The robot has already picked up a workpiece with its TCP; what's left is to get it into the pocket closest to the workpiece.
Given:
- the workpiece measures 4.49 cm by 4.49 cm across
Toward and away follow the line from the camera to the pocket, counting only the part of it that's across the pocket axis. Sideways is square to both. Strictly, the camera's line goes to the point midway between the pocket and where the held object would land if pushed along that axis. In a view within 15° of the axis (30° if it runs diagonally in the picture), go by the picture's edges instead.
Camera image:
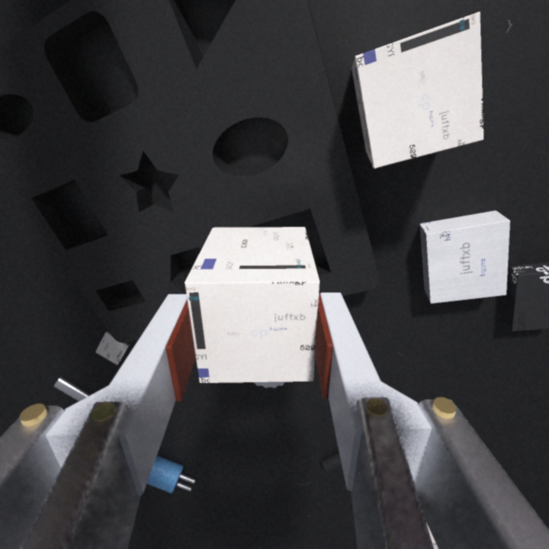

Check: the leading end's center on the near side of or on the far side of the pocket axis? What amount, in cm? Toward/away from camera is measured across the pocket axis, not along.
0.64 cm to the near side

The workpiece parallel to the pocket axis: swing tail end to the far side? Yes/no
Yes

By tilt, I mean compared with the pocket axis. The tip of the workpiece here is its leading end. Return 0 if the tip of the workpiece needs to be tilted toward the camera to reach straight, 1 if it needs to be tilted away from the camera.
0

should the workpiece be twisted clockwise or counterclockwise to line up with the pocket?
counterclockwise

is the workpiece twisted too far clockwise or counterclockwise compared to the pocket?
clockwise

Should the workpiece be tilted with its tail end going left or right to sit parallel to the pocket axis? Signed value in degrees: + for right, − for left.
-9

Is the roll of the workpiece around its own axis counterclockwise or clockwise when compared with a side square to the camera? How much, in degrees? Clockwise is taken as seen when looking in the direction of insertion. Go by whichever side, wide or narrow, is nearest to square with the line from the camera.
6 degrees counterclockwise
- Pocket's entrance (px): (287, 251)
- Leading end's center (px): (260, 268)
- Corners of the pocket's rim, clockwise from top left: (243, 228), (310, 208), (331, 272), (268, 287)
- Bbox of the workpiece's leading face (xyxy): [212, 227, 304, 305]
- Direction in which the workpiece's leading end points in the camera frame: [-0.02, -0.45, 0.89]
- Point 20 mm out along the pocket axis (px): (283, 264)
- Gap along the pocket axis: 4.66 cm
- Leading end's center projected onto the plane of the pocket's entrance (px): (276, 236)
